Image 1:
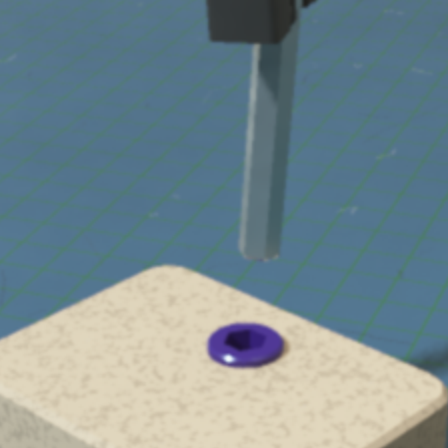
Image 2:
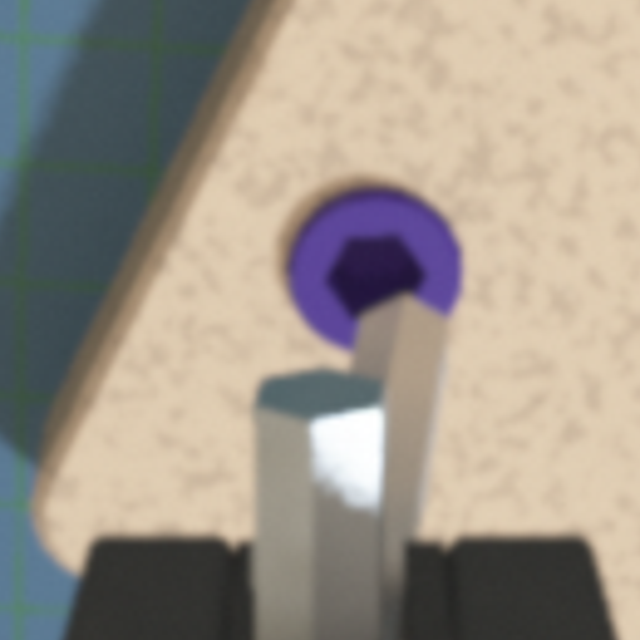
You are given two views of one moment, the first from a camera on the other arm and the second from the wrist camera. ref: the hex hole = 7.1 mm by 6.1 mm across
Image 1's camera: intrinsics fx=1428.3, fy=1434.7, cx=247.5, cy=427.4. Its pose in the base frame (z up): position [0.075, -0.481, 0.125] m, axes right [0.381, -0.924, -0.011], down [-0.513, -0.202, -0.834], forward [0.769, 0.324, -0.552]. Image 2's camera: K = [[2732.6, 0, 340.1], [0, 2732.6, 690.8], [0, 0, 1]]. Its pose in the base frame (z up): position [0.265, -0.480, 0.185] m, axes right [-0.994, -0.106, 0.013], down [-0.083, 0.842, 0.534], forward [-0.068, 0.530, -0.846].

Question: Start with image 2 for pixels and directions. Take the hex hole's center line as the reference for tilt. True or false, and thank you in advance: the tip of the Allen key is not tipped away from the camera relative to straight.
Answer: False

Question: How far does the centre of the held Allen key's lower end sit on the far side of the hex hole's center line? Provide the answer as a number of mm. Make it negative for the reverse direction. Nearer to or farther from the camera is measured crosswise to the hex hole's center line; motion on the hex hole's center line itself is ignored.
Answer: -2.6

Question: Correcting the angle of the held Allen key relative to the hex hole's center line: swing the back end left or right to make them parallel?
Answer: Right
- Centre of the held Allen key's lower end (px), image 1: (258, 254)
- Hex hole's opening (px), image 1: (245, 339)
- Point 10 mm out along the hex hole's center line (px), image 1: (244, 282)
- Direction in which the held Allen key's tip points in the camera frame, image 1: [-0.07, 0.88, 0.47]
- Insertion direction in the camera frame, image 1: [0.01, 0.83, 0.55]
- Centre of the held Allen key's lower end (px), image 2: (405, 339)
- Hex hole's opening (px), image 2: (375, 277)
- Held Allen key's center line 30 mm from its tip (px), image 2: (362, 550)
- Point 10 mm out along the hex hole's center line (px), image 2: (379, 340)
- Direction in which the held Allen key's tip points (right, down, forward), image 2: [0.10, -0.48, 0.87]
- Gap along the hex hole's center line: 15.8 mm
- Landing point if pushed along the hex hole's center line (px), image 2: (397, 239)
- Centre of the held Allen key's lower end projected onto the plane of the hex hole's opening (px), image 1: (259, 346)
